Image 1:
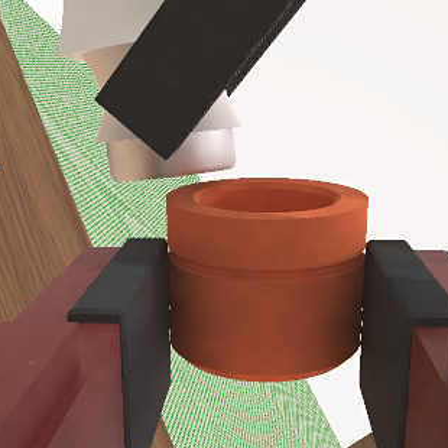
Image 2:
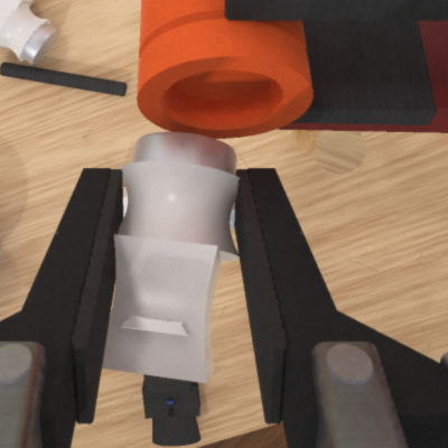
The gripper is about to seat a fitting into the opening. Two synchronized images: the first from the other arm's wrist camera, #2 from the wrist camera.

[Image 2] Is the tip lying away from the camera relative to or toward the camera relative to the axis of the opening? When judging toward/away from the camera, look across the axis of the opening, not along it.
away
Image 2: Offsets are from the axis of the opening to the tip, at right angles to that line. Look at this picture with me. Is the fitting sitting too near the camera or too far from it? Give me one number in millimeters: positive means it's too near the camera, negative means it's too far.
-14.6 mm
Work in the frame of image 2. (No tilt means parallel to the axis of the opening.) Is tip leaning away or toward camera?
toward
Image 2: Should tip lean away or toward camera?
away
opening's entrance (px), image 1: [266, 196]
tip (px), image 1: [174, 174]
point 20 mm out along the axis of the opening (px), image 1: [268, 51]
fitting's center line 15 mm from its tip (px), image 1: [161, 73]
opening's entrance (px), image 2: [224, 102]
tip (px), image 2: [185, 147]
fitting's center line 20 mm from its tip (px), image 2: [173, 259]
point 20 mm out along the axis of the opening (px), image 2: [230, 222]
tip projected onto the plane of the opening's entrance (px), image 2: [185, 139]
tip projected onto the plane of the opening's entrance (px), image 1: [174, 185]
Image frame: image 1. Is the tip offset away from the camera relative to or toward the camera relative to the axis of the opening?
away
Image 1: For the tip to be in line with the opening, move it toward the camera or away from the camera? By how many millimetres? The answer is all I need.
8.4 mm toward
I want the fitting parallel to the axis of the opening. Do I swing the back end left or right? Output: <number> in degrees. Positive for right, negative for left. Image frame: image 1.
6
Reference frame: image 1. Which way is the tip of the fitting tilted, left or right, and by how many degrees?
Right, 6 degrees
